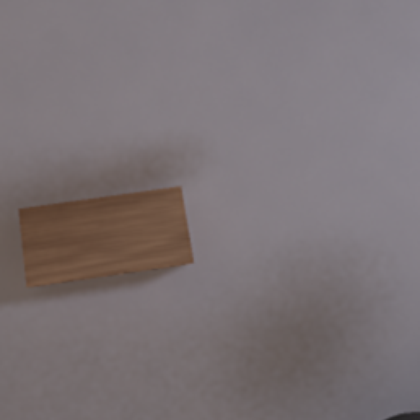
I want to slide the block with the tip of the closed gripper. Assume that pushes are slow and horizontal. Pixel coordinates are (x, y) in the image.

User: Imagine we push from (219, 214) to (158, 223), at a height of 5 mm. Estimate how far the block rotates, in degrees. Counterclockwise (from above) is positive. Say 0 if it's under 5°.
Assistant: 0
